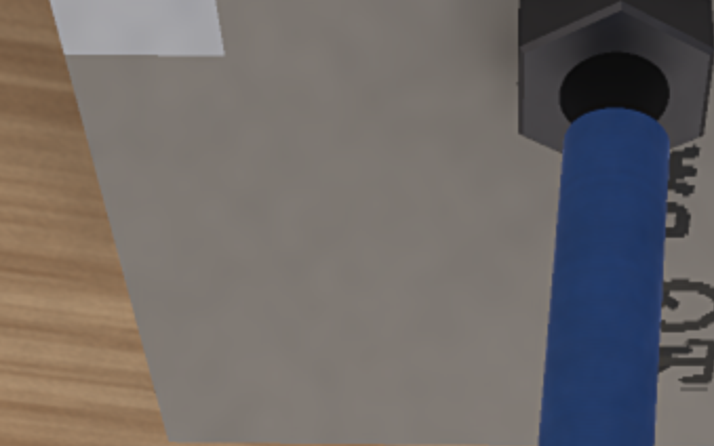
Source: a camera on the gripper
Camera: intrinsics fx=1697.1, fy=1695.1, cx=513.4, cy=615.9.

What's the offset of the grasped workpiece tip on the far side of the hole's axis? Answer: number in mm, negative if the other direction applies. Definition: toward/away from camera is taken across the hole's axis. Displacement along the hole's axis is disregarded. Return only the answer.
0

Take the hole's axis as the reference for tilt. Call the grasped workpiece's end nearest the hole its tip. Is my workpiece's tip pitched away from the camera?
No.

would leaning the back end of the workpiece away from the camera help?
no

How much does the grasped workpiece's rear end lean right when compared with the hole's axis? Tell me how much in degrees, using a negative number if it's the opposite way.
-5

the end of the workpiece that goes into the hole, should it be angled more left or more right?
left
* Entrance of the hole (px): [614, 96]
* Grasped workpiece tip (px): [616, 144]
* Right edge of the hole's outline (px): [669, 93]
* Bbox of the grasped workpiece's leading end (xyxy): [563, 108, 669, 179]
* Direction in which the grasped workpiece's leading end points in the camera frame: [0.08, -0.91, 0.42]
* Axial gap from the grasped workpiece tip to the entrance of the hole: 5 mm
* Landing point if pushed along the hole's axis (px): [614, 95]
